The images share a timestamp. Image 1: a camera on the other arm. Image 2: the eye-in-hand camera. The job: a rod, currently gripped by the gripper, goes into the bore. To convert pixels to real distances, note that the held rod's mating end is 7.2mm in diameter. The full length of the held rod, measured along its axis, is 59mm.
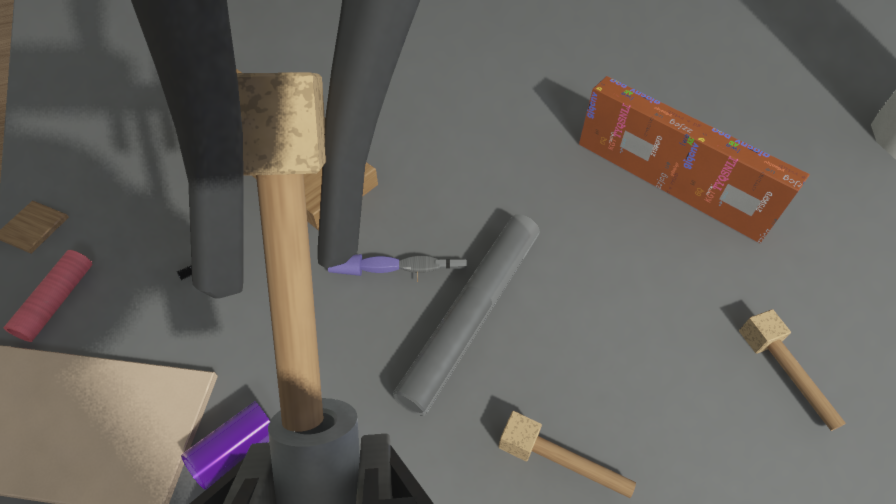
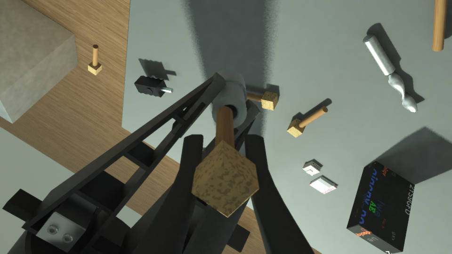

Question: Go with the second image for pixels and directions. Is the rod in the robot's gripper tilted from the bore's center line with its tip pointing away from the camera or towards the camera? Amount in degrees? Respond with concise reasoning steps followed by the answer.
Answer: If it were straight, the rod would be seen about 22° from end-on
It's seen about 22° from end-on
Its back end leans 22 - 22 = 0°
Answer: 0°

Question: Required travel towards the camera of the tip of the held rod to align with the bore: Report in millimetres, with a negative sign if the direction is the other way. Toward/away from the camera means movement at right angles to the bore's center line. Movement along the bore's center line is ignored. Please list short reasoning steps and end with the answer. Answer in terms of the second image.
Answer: The second image: tip at (224, 113), bore at (229, 112)
The first image: tip at (302, 420), bore at (313, 420)
Let g be the gap along the axis, d the offset away from the second image's camera, and s the offset to the right in the second image
s ≈ -2.1 mm
In the second image it looks 0.3 mm out along the axis: 0.38 g + 0.93 d + 0.02 s = 0.3
In the first image it looks 0.4 mm out along the axis: 0.86 g - 0.43 d + 0.28 s = 0.4
Solving: g = 1.1 mm, d = -0.1 mm
Answer: -0.1

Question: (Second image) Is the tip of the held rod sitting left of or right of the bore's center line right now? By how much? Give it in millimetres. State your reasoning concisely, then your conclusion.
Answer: Tip at (224, 113), bore at (229, 112)
Gap along the axis ≈ 1.1 mm
Pushed straight in, it lands at (224, 112)
Its miss has a component of 4.6 px left
Scale that way ≈ 2.21 px/mm
Offset = 4.6 / 2.21 = 2.1 mm
Answer: 2.1 mm left
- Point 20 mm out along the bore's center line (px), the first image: (304, 317)
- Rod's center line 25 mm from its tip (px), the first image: (290, 287)
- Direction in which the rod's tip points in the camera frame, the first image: [0.01, 0.96, 0.28]
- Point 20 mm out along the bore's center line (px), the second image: (230, 131)
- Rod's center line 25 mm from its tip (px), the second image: (224, 138)
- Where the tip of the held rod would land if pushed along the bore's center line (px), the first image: (303, 425)

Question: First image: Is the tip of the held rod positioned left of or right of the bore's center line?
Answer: Left

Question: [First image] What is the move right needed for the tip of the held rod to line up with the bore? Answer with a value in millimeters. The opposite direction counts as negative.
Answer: 1.8

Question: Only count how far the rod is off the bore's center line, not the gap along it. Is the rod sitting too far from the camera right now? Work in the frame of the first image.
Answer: No

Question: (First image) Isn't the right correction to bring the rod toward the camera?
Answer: No
